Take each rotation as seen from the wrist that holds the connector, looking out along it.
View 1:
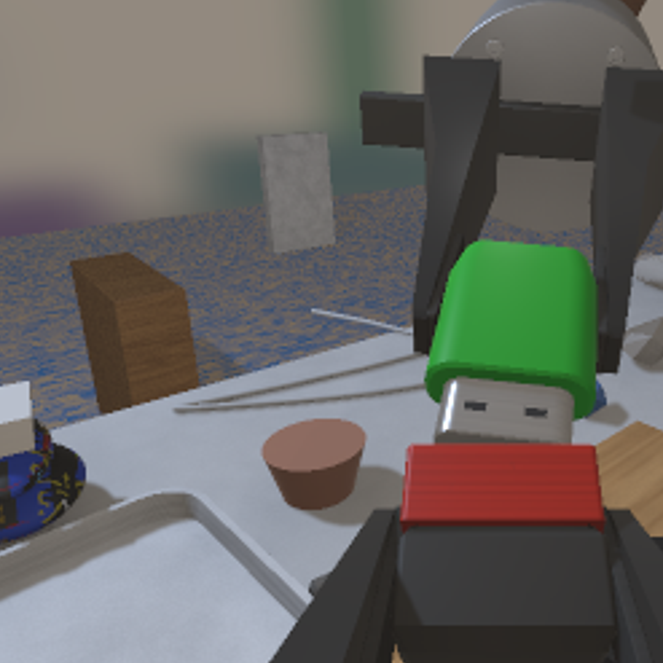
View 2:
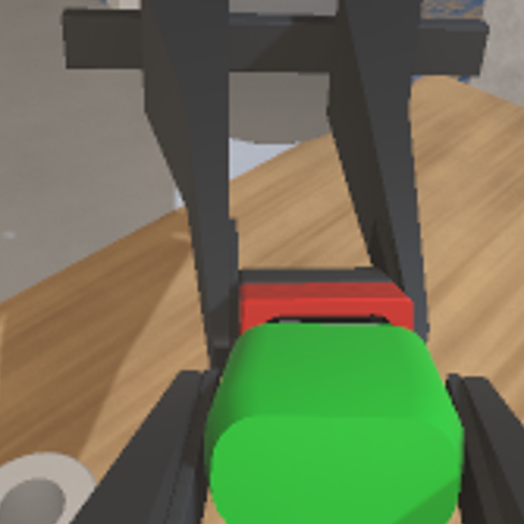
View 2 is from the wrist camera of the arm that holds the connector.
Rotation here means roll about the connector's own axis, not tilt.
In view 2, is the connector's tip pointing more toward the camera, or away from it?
Away
